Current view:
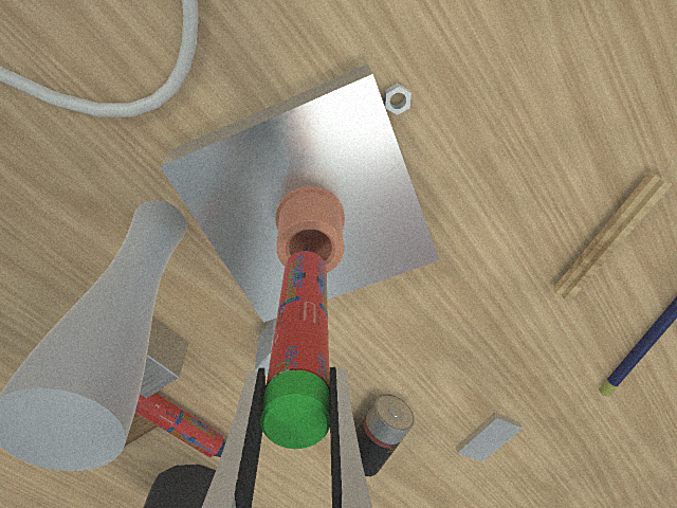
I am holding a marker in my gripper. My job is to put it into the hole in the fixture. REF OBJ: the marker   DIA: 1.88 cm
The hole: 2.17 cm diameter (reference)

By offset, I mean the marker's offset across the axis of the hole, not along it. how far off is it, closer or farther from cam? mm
closer, 1.1 mm

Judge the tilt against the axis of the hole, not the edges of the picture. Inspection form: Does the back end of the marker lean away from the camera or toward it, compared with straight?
The back end leans 10.6° toward the camera.

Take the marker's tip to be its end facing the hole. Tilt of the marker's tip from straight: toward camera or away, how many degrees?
Away, 10.6°

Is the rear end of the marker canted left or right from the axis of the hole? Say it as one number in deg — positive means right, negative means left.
-1.4

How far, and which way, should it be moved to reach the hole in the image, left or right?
1.8 mm right

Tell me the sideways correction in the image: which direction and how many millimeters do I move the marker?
Right, 1.8 mm

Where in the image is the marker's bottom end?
(306, 249)

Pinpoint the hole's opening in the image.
(310, 249)

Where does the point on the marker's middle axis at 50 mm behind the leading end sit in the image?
(303, 298)

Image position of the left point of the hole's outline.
(288, 249)

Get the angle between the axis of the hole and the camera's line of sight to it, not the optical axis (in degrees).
33.3°

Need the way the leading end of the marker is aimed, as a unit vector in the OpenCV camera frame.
[-0.03, -0.39, 0.92]

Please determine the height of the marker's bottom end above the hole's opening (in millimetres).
1.7 mm

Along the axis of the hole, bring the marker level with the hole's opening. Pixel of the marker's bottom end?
(306, 247)
